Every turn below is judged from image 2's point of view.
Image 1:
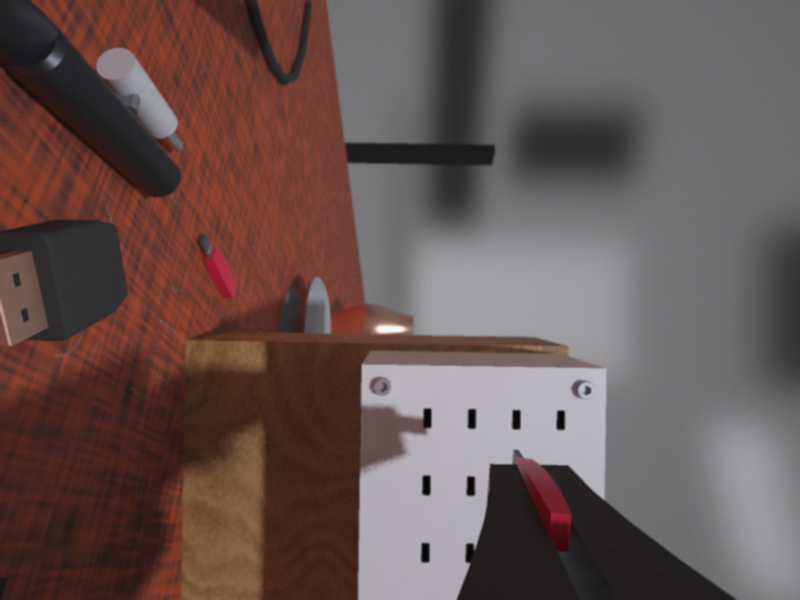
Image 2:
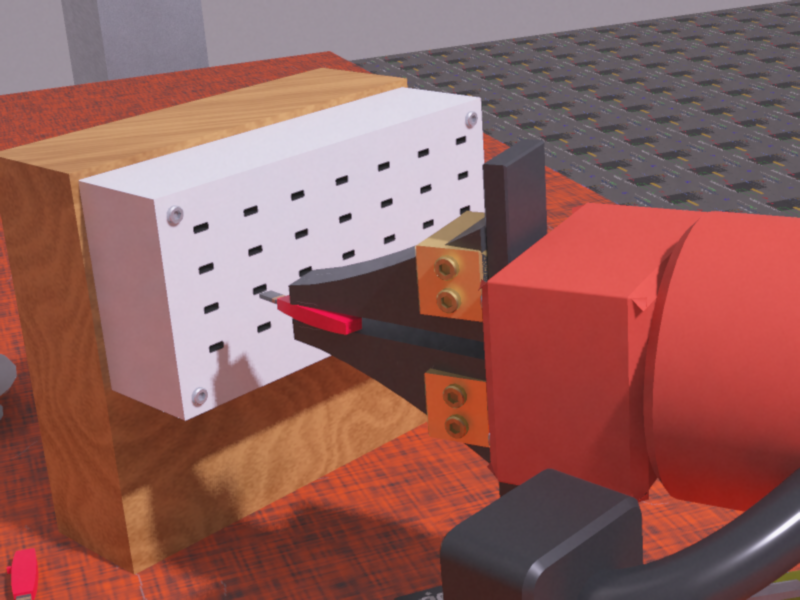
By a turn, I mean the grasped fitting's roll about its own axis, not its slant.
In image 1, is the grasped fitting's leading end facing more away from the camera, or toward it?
away
